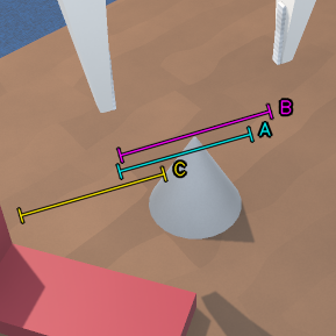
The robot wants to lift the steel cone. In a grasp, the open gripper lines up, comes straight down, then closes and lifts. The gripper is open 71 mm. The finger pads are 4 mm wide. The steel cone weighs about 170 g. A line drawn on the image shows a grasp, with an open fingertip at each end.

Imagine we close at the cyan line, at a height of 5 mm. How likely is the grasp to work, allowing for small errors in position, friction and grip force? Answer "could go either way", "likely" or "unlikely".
unlikely
